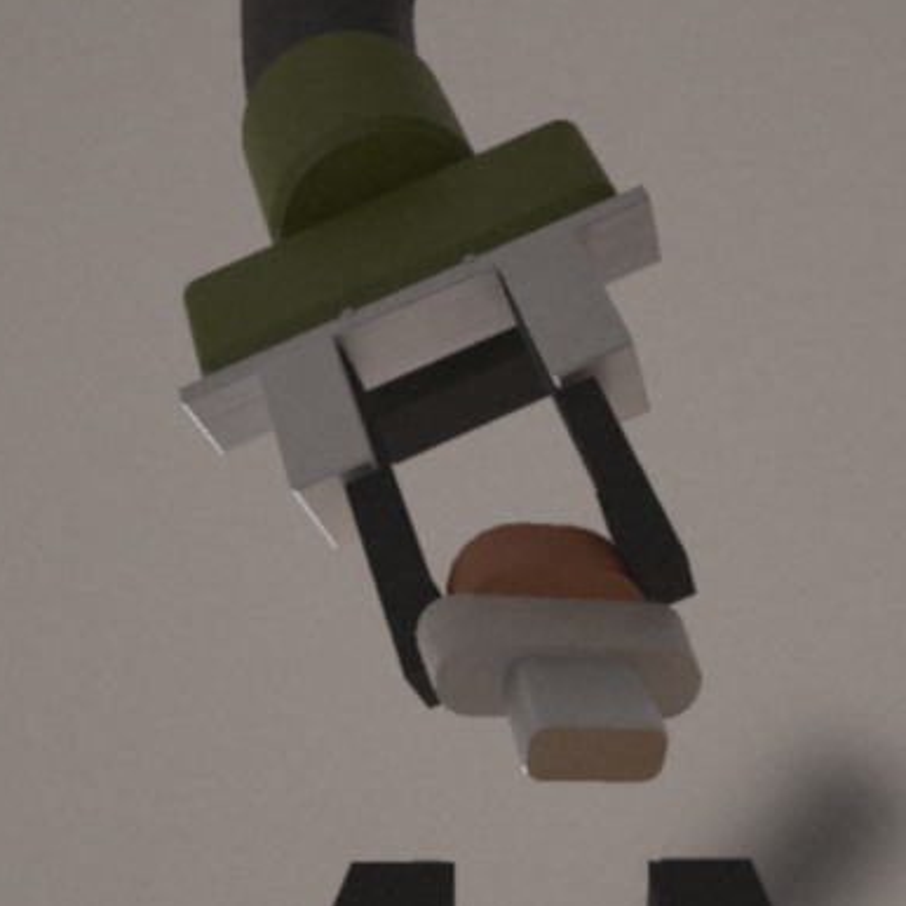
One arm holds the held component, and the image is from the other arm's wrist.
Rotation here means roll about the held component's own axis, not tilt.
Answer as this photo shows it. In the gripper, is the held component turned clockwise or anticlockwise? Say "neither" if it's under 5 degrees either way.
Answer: Clockwise
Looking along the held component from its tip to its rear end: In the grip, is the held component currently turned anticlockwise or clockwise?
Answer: Clockwise
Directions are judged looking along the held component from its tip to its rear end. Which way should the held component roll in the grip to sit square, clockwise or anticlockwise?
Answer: Anticlockwise
